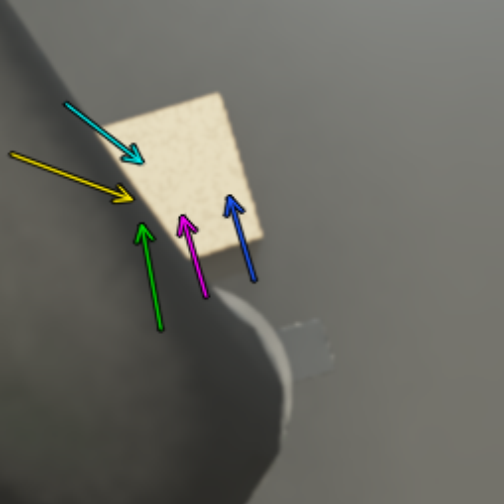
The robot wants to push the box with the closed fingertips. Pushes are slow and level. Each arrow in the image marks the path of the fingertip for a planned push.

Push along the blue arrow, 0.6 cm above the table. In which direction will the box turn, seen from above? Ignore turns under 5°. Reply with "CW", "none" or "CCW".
CCW
